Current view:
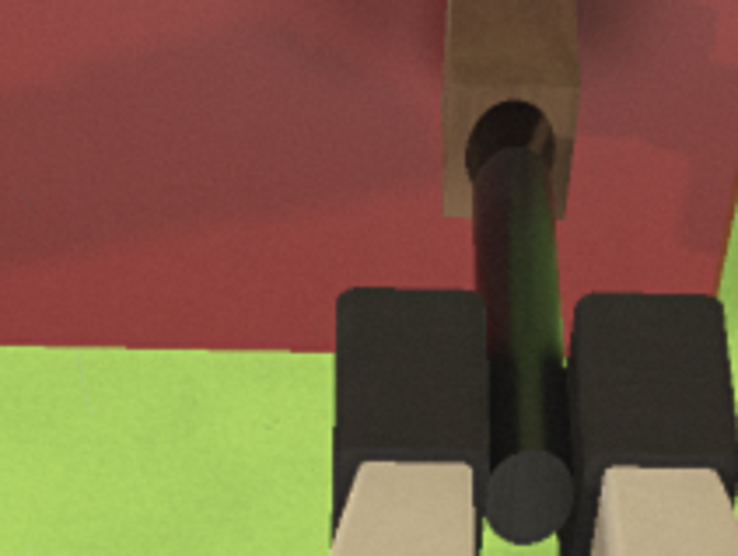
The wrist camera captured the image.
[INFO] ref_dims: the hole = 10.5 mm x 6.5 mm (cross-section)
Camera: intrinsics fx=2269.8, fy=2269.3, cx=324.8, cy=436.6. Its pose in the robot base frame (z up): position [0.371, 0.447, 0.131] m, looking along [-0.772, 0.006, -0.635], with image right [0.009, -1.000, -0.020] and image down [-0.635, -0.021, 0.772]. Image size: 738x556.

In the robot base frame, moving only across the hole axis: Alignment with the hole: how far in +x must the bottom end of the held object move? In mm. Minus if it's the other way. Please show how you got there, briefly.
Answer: Move right ≈ 0.0 mm, along [0.11, -0.99, 0.00]
Move away from the camera ≈ -2.1 mm, along [-0.99, -0.11, 0.00]
x: 0.0 × 0.11 + -2.1 × -0.99 = 2.1 mm
=> +2.1
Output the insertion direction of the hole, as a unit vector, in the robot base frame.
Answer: [0.00, 0.00, -1.00]
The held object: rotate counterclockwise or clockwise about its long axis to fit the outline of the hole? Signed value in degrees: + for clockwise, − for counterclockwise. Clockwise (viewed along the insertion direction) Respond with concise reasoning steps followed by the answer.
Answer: Across its tip, its midline runs from (472, 196) to (552, 197)
Matched to the hole, that would run from (472, 196) to (552, 197)
So it's rolled about 0°
=> 0
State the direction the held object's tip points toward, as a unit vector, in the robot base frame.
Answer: [-0.01, 0.01, -1.00]
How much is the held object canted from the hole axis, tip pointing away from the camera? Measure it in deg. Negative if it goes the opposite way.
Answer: 0
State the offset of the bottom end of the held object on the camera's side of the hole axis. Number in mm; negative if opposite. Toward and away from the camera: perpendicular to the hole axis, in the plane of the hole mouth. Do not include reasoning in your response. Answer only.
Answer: -2.1
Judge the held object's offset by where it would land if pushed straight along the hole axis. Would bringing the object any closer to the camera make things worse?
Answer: No
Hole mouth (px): (510, 154)
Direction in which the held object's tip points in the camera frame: [0.02, -0.77, 0.64]
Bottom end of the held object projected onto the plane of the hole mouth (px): (511, 175)
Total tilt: 0°
